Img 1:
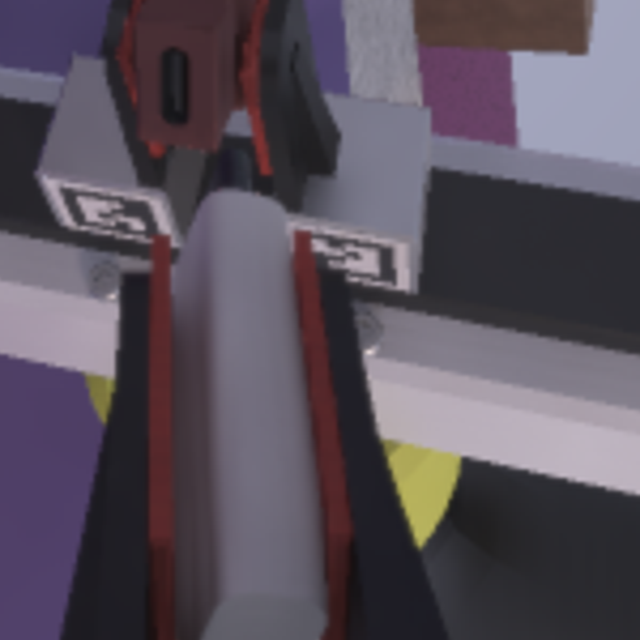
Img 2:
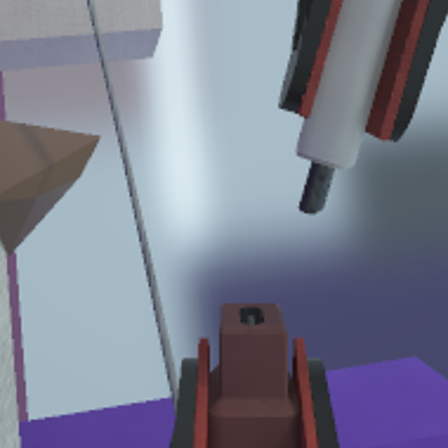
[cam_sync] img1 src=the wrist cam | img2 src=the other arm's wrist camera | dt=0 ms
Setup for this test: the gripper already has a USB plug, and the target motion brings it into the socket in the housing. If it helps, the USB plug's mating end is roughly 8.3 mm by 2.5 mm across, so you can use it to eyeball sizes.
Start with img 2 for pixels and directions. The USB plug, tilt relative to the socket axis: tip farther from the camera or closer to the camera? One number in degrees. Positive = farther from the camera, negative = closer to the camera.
+5

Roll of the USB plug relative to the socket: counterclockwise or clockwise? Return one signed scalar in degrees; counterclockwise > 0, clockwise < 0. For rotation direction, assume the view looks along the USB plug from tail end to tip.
-18

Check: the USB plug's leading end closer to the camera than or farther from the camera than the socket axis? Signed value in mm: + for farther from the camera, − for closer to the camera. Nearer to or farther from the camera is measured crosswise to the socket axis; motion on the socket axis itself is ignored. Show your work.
Img 2: tip at (310,209), socket at (251,315)
Img 1: tip at (223,182), socket at (175,87)
Let g be the gap along the axis, d the offset away from img 2's camera, and s the offset to the right in img 2
s ≈ 8.2 mm
In img 2 it looks 13.7 mm out along the axis: 0.97 g + 0.25 d - 0.01 s = 13.7
In img 1 it looks 5.2 mm out along the axis: 0.6 g - 0.76 d - 0.25 s = 5.2
Solving: g = 13.8 mm, d = 1.4 mm
=> +1.4

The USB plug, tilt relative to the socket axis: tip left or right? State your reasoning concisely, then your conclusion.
Tip at (310,209)
20 mm back along its center line: (351,69)
If it were straight, that would be at (309,64)
The difference has a component of 40.8 px right
At about 7.25 px/mm, that's 40.8 / 7.25 = 5.6 mm
Its tail end leans asin(5.6 / 20) = 16° that way, so its tip points left
=> left

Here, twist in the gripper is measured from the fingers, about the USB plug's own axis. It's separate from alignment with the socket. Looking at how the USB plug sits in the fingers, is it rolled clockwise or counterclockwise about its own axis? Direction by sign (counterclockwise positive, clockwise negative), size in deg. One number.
-18
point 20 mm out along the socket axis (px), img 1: (110,220)
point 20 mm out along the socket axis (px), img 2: (251,165)
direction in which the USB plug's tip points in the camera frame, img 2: [-0.28, 0.96, 0.01]
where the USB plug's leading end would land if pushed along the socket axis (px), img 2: (312,313)
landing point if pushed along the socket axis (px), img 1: (257,92)
